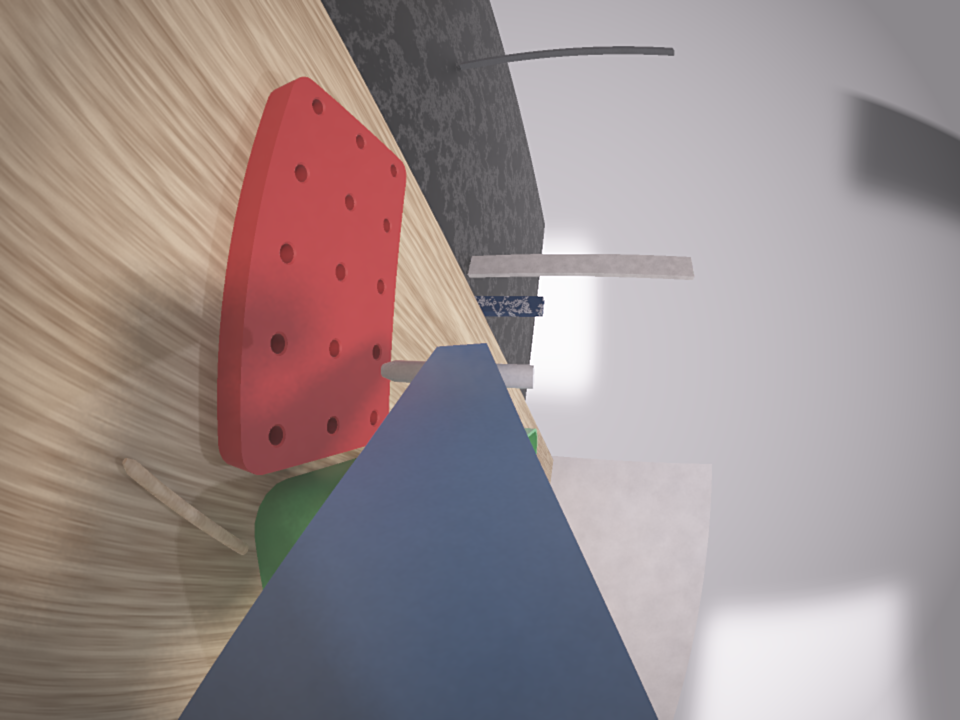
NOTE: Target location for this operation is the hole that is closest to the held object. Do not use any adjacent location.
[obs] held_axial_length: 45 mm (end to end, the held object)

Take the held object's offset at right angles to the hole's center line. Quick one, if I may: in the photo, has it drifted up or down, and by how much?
Down, 7.0 mm
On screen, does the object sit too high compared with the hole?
No
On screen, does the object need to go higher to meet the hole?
Yes
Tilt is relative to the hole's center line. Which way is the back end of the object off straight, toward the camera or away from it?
Away from the camera, by 6°.
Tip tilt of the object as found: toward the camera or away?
As found, the tip is tilted 6° toward the camera.
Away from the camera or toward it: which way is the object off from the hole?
away
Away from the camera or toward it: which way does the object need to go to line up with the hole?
toward
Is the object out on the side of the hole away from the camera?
Yes
